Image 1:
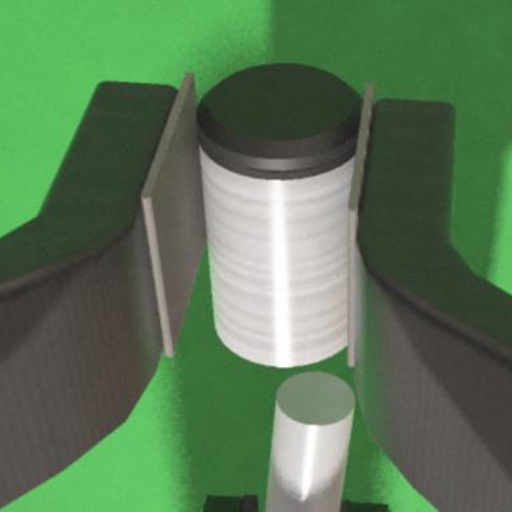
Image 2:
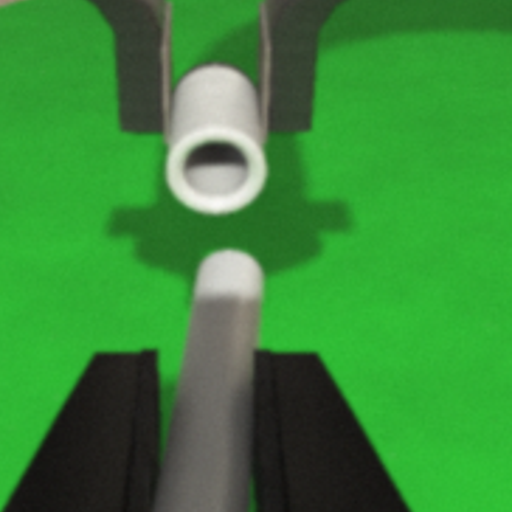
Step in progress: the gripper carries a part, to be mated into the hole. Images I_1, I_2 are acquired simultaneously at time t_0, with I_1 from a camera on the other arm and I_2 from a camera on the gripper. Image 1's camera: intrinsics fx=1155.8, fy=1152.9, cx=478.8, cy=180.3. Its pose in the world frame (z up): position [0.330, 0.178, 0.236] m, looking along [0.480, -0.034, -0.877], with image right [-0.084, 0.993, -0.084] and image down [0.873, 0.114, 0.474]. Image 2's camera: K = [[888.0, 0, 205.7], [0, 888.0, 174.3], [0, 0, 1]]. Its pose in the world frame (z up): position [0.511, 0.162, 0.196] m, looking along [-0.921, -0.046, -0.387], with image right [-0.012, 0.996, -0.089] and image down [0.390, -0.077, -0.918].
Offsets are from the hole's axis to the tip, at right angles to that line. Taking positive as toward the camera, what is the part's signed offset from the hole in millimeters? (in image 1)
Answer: -5 mm
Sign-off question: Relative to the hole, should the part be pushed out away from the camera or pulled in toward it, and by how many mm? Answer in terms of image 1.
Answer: In toward the camera, 5 mm
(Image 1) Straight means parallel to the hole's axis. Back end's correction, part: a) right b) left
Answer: a
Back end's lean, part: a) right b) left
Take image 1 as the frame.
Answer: b
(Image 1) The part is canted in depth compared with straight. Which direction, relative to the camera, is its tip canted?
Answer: Away from the camera
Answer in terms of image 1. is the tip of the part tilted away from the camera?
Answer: yes
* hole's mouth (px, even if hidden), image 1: [289, 316]
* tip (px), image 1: [316, 398]
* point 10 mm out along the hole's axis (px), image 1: [292, 388]
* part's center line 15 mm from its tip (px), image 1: [304, 495]
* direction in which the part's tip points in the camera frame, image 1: [0.16, -0.84, -0.52]
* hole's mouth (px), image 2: [216, 174]
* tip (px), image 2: [230, 279]
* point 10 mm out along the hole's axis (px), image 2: [217, 212]
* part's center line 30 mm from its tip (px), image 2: [209, 445]
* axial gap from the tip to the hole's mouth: 17 mm
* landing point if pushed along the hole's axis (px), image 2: [227, 206]
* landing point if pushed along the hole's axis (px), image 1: [313, 279]
